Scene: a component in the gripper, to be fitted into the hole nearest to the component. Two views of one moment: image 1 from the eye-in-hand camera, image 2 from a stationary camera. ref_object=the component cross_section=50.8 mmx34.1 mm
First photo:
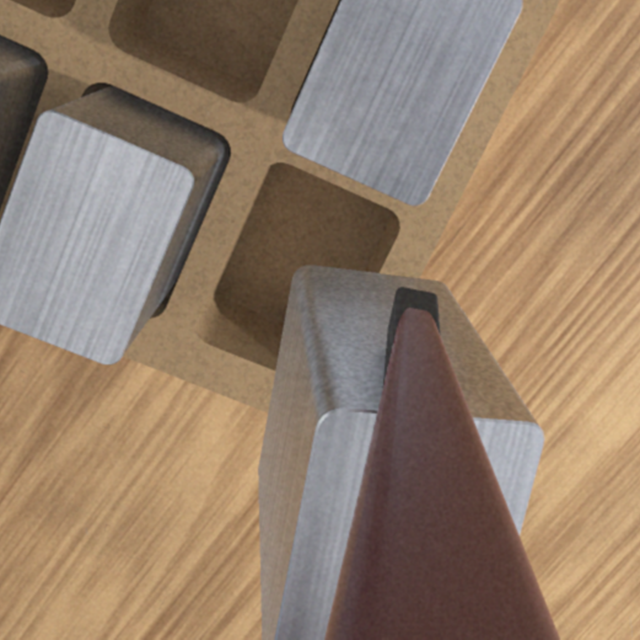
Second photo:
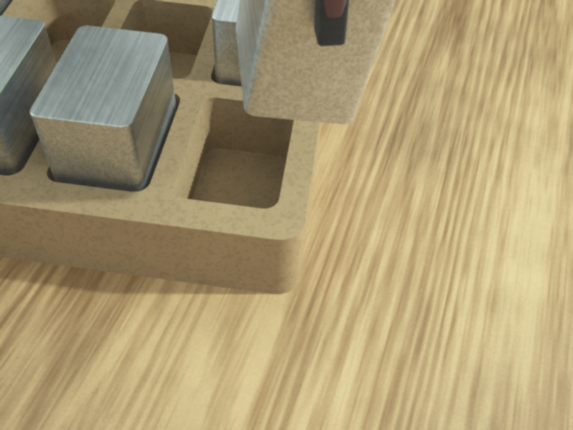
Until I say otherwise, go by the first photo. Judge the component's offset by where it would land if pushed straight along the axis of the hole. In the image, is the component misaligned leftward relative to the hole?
No
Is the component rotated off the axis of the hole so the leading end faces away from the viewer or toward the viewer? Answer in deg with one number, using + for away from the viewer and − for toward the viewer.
3
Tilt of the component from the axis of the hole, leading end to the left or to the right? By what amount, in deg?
10° left
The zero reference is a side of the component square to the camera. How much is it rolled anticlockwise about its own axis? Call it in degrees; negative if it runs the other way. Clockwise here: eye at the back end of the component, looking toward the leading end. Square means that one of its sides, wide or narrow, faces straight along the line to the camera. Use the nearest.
-24
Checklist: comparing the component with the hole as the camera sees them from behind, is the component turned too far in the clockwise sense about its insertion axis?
No
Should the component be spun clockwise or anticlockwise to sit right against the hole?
clockwise
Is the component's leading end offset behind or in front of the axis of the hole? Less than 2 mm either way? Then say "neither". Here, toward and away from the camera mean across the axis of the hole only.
Behind
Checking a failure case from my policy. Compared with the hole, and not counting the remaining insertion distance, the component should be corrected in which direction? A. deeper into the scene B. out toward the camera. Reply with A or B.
B
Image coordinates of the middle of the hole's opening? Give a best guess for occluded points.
[297, 277]
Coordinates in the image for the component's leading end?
[353, 381]
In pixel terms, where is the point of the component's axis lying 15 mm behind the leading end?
[363, 417]
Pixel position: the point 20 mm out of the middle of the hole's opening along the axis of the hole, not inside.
[286, 309]
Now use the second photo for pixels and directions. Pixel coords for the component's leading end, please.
[290, 71]
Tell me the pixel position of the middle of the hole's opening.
[237, 148]
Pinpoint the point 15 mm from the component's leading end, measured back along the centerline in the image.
[300, 30]
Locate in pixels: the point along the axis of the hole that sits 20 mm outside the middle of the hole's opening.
[236, 108]
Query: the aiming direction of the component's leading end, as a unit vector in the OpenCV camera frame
[-0.20, 0.67, 0.72]
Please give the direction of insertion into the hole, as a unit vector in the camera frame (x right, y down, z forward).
[-0.04, 0.63, 0.78]
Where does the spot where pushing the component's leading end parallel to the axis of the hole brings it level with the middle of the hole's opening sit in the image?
[286, 156]
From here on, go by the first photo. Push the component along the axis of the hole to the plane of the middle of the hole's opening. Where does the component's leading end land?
[361, 307]
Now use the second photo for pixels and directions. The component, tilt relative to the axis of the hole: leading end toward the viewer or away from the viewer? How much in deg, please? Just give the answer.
4° toward
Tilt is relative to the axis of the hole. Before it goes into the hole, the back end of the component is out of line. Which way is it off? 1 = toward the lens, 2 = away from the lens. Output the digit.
2
